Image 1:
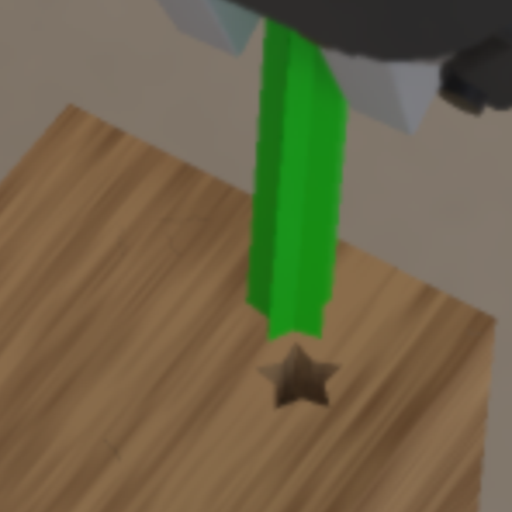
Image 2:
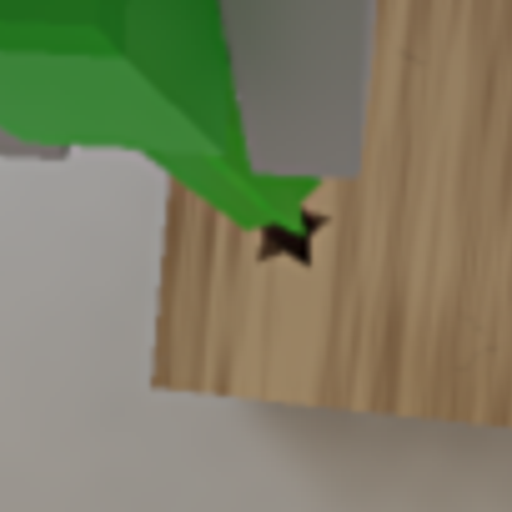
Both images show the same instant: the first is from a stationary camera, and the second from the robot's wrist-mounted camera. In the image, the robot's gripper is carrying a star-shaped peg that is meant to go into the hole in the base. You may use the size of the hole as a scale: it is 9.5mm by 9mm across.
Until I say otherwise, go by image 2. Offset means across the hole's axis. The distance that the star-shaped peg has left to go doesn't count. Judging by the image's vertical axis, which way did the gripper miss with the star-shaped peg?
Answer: Up

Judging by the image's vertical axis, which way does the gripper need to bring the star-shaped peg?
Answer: Down

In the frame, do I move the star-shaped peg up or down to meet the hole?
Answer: down

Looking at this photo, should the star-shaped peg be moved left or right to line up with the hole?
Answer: It should be moved left.

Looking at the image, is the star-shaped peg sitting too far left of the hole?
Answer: No

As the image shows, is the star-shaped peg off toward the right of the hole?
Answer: Yes
